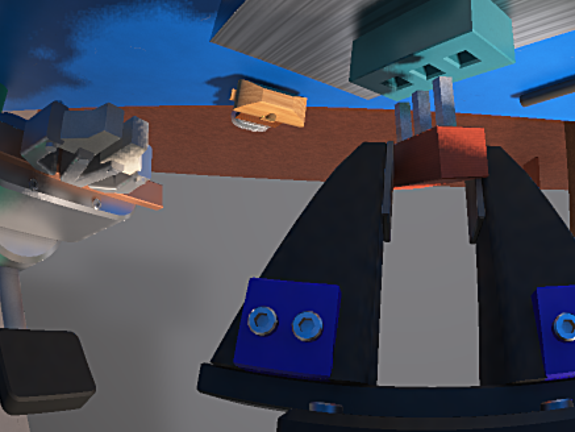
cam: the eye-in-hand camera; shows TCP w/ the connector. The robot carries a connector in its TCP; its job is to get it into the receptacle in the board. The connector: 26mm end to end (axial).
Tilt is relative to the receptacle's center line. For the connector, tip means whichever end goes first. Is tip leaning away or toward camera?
toward

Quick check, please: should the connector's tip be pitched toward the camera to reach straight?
No

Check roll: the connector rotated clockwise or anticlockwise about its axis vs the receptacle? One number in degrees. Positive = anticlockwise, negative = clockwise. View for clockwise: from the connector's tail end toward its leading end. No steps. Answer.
21.4

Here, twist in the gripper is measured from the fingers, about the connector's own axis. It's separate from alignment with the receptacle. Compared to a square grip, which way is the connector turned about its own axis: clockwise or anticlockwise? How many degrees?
25.2 deg clockwise

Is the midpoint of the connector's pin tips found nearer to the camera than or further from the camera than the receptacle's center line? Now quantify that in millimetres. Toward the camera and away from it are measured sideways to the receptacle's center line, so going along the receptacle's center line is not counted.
1.5 mm further

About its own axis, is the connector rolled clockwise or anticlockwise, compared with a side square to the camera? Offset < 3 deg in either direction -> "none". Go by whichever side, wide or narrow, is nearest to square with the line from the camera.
Clockwise

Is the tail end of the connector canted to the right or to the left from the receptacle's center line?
Right

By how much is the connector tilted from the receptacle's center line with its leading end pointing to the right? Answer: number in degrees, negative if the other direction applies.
-5.6
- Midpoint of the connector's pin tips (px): [420, 92]
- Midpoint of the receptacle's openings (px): [427, 72]
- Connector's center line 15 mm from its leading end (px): [424, 145]
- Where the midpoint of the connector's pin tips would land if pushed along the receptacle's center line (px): [420, 74]
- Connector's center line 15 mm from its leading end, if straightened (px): [419, 144]
